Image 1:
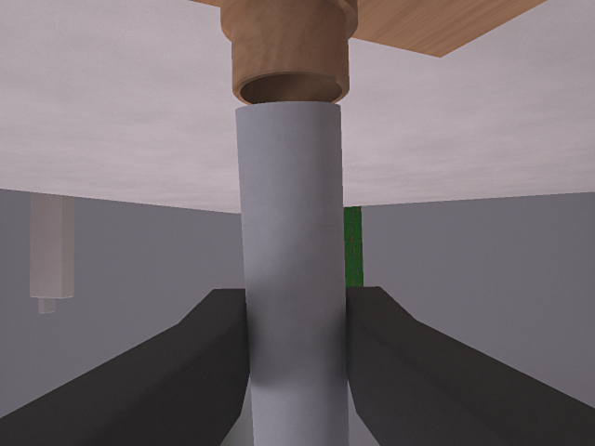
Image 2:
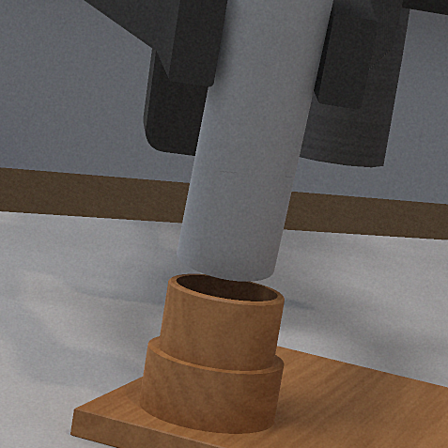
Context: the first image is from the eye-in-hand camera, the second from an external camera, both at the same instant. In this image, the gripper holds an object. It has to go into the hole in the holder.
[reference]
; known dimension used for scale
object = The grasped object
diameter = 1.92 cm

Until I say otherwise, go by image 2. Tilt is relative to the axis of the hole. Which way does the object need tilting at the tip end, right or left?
Right

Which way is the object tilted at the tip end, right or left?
Left

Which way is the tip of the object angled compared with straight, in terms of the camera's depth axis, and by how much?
Away from the camera, 10°

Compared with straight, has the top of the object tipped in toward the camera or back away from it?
It has tipped 10 degrees in toward the camera.

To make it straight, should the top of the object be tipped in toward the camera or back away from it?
It should be tipped 10 degrees back away from the camera.

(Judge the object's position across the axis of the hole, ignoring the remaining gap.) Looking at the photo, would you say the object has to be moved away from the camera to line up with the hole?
No

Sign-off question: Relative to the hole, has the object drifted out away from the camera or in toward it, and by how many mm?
Out away from the camera, 4.2 mm

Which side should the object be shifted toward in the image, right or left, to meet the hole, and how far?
Right, 1.1 mm

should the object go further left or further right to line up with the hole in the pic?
further right
